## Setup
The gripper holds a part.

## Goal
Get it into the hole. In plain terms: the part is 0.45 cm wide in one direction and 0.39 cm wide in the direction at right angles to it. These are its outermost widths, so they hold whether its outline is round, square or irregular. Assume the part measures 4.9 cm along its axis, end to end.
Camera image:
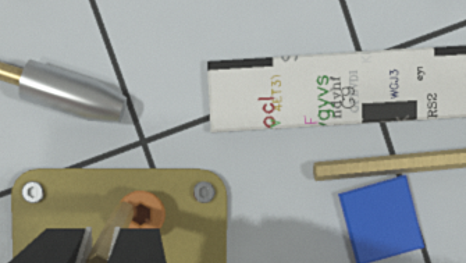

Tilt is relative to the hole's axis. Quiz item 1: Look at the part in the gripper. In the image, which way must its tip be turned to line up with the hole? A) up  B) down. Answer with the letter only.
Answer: B
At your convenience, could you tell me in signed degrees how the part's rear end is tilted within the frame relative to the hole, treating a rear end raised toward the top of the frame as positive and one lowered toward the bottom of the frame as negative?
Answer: -10°
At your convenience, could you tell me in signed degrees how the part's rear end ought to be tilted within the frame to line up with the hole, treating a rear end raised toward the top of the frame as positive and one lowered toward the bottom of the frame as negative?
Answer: +10°
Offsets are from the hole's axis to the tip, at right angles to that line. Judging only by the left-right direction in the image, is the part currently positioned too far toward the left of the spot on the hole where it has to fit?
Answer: Yes
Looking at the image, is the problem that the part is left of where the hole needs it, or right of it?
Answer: It's left of it.
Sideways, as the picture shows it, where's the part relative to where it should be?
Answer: Too far left
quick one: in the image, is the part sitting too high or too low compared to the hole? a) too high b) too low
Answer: a
